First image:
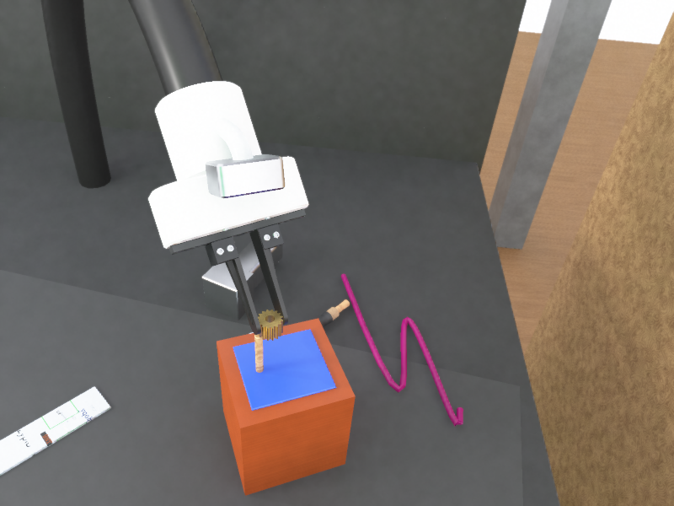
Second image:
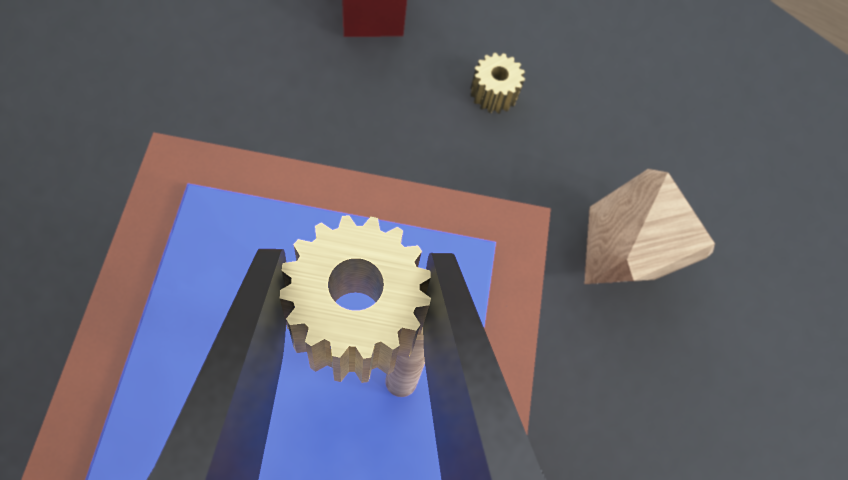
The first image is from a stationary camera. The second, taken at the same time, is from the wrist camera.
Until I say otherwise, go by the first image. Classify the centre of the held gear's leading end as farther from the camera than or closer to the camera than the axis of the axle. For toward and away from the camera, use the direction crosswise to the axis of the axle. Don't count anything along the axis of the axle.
farther
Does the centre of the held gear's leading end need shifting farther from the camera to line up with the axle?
no
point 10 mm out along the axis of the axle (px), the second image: (425, 296)
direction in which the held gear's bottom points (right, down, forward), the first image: [-0.07, 0.77, 0.64]
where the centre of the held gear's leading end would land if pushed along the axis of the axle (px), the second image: (355, 316)
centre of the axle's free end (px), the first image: (258, 335)
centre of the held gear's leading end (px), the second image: (355, 315)
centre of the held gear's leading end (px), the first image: (270, 331)
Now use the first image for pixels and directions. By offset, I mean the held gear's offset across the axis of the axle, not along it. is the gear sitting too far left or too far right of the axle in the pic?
too far right
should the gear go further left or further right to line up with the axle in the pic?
further left
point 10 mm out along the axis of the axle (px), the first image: (258, 326)
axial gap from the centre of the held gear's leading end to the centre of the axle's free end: 0.2 mm
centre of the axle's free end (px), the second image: (419, 318)
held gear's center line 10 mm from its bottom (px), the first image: (269, 322)
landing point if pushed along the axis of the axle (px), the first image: (270, 331)
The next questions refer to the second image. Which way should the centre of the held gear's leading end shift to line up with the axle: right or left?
right
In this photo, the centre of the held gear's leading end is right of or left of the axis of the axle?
left
